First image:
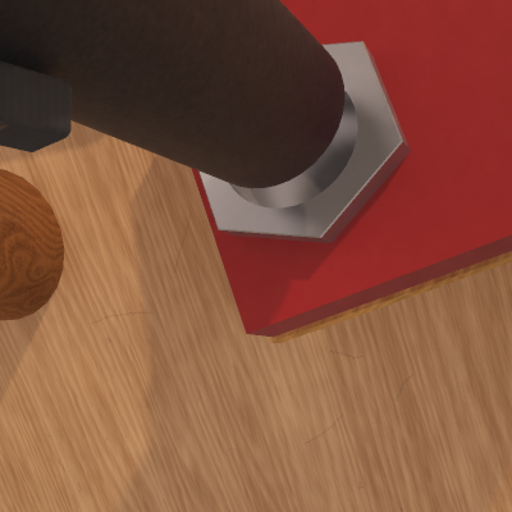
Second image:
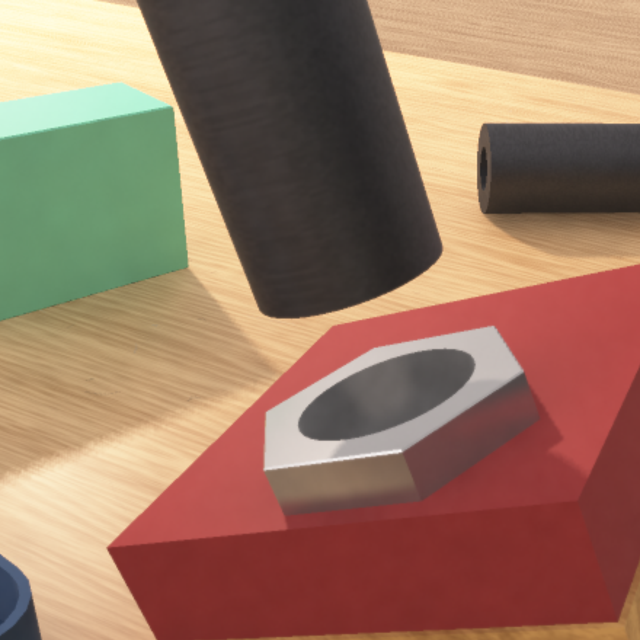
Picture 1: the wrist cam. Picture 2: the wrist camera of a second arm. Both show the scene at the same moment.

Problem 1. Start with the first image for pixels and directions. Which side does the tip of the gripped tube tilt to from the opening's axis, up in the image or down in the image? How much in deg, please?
up, 3 degrees
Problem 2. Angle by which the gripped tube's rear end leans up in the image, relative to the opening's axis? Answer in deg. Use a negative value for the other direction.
-3
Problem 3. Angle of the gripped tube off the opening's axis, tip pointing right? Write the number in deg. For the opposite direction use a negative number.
0
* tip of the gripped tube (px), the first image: x=266, y=113
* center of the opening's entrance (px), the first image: x=285, y=141
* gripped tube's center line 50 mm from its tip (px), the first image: x=186, y=60
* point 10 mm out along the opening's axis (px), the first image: x=274, y=132
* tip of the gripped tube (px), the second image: x=350, y=275
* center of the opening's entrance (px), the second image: x=385, y=392
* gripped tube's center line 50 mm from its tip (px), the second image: x=263, y=27
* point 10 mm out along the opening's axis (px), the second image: x=369, y=350
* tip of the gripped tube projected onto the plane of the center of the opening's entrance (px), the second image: x=393, y=385
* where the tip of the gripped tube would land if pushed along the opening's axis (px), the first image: x=295, y=138
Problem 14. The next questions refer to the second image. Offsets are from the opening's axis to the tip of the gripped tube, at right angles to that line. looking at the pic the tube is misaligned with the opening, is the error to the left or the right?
to the right
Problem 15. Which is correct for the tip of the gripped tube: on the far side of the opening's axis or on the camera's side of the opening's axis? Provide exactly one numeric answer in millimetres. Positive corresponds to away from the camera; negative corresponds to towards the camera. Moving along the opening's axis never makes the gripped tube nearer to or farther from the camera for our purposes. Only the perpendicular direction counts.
2.1
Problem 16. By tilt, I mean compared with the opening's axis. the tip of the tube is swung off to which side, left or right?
left
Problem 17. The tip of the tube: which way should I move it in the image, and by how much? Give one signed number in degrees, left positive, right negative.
-2°
